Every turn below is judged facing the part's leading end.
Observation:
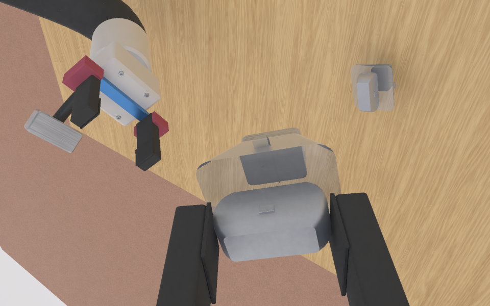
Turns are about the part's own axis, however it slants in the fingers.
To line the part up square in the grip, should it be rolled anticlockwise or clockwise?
Anticlockwise
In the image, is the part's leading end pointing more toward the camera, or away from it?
Away
